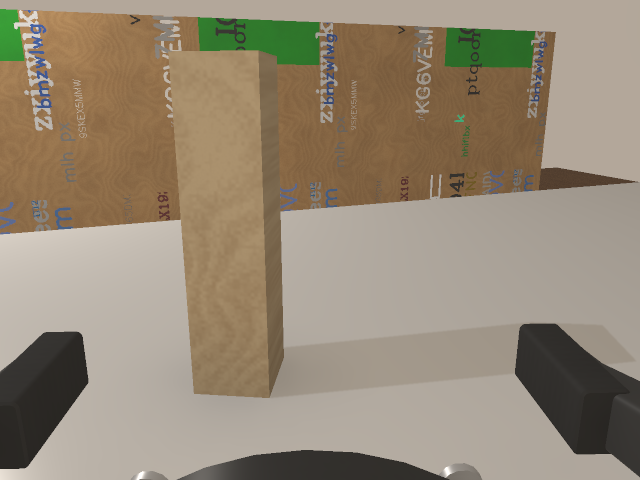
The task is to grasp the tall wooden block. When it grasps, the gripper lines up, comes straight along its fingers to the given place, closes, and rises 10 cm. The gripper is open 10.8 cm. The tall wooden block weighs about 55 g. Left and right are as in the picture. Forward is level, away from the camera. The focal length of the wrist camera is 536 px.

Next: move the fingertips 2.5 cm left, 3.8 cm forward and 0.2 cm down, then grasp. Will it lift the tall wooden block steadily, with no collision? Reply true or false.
false

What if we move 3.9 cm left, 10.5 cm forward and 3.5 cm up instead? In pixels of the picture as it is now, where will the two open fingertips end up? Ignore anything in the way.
(87, 162) and (344, 160)
